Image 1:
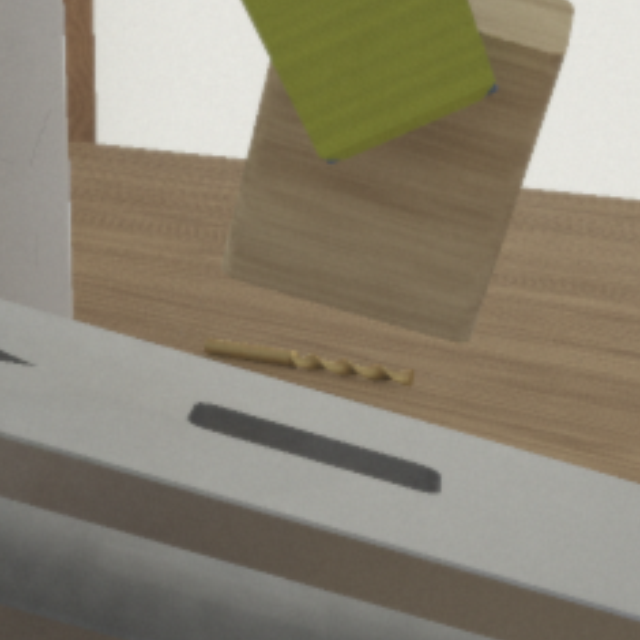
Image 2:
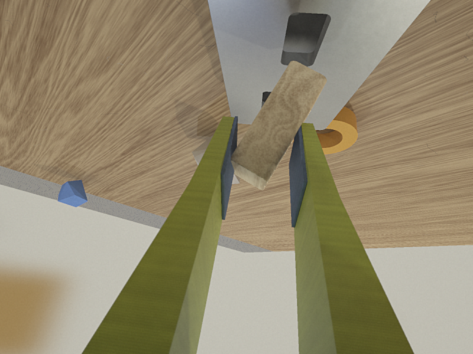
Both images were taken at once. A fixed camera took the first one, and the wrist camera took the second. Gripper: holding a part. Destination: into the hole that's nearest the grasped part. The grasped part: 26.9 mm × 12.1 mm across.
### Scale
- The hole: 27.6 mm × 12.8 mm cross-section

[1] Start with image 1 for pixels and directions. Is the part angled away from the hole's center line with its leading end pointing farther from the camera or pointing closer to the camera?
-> Farther
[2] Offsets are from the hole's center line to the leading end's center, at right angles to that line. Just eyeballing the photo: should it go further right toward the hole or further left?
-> It should go further right.
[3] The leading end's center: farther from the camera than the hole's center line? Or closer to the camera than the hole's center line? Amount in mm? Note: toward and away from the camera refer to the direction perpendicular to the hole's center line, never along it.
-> 0.6 mm farther
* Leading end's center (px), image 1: [352, 279]
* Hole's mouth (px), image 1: [315, 447]
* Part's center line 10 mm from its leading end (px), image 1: [375, 200]
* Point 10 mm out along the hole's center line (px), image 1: [341, 357]
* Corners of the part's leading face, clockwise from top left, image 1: [240, 214], [482, 284], [469, 348], [217, 275]
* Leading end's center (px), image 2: [301, 90]
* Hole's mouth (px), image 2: [302, 43]
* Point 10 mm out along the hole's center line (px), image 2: [300, 69]
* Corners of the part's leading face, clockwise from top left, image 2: [291, 58], [328, 77], [308, 114], [280, 99]
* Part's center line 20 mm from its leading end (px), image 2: [270, 140]
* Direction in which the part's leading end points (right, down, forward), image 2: [0.52, -0.85, 0.10]
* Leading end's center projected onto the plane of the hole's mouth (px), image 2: [304, 41]
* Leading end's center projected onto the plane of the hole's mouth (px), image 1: [305, 443]
